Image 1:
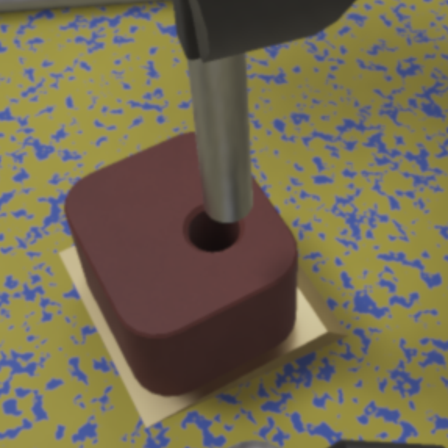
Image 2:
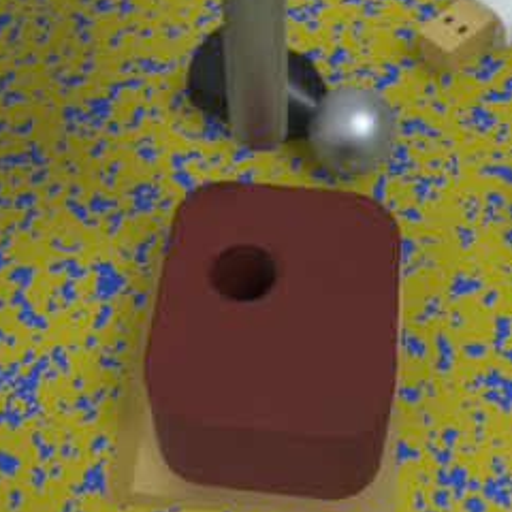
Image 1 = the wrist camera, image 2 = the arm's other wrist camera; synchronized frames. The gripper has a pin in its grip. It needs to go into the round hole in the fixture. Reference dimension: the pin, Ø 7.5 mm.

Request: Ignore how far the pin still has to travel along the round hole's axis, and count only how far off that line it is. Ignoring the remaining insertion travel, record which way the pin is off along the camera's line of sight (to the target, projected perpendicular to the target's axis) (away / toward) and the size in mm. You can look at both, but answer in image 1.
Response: Toward, 9.1 mm

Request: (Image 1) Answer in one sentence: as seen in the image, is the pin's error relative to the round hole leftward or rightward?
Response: Its error is rightward.

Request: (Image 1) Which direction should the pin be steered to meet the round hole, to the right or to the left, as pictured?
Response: It should be steered to the left.
